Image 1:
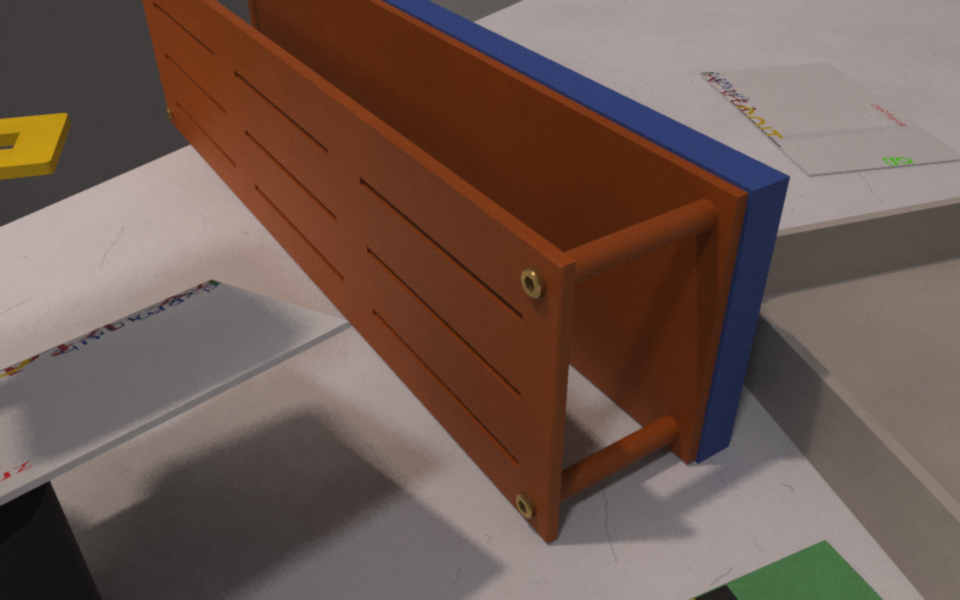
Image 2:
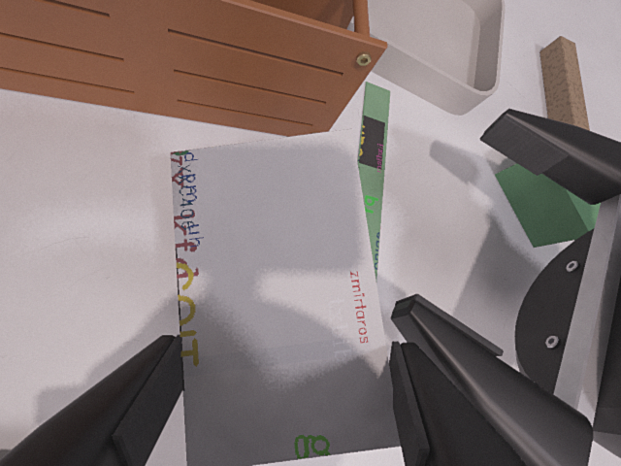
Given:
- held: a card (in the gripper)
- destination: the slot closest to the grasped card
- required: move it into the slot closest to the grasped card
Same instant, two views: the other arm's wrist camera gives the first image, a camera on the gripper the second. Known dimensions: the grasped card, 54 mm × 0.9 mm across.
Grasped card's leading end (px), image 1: (271, 299)
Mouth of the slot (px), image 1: (431, 241)
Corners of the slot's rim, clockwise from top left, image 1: (360, 177), (520, 313), (520, 322), (361, 185)
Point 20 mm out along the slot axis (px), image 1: (327, 277)
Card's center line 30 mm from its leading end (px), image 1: (86, 384)
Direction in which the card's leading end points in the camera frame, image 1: [0.76, -0.41, 0.51]
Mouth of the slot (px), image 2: (263, 54)
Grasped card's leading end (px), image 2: (261, 140)
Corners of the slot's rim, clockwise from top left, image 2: (169, 29), (342, 72), (340, 76), (170, 34)
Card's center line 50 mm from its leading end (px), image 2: (279, 313)
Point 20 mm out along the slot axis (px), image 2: (262, 110)
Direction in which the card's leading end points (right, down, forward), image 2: [-0.13, -0.98, 0.16]
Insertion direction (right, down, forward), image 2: [-0.02, -0.97, 0.23]
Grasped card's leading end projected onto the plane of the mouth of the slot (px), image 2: (263, 55)
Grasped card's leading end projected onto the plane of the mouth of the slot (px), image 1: (431, 243)

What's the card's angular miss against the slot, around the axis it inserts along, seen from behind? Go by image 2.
21 degrees counterclockwise

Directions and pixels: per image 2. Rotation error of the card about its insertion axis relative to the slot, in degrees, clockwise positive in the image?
-21

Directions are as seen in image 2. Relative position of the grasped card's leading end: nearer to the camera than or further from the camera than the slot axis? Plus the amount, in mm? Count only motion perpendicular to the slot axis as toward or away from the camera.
Further, 0.3 mm

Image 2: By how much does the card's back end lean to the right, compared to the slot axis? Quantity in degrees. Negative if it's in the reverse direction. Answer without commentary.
7

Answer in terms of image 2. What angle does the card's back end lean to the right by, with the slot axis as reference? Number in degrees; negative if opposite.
7

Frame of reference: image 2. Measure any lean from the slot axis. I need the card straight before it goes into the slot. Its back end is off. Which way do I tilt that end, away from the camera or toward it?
Toward the camera.

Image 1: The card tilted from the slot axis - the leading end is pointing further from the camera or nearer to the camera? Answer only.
Further

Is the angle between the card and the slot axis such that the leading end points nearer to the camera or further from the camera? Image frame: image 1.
Further

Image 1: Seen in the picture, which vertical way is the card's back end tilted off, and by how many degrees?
Down, 5°

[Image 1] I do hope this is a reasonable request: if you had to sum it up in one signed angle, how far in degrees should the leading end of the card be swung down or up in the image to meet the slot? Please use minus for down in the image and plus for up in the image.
-5°
